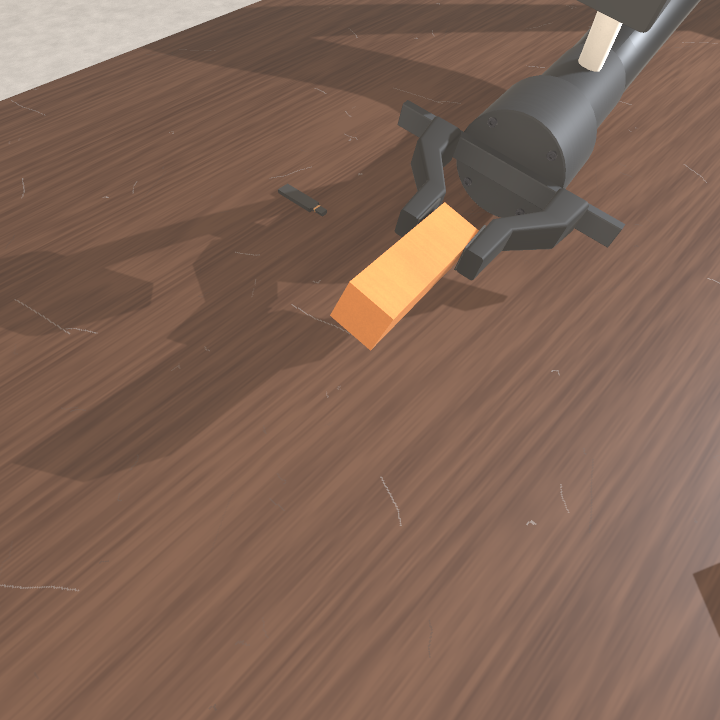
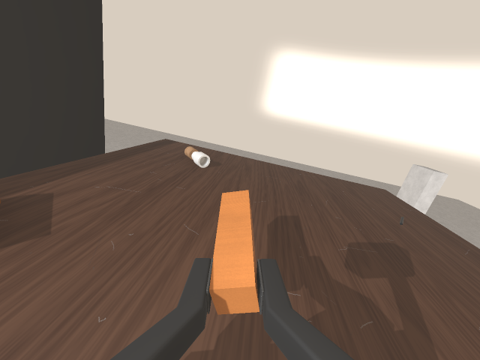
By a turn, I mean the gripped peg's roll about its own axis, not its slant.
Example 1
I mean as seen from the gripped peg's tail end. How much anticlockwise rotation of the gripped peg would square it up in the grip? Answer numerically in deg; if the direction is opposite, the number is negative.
-9
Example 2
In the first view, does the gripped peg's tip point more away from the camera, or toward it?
Toward
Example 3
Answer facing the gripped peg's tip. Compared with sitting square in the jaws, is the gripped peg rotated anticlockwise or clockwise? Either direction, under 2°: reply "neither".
Clockwise
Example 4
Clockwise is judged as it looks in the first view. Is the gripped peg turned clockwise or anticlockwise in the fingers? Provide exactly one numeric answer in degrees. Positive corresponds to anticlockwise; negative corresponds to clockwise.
-9
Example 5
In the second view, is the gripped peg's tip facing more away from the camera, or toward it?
Away
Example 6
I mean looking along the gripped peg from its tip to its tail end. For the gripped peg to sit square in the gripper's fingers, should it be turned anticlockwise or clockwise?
Anticlockwise
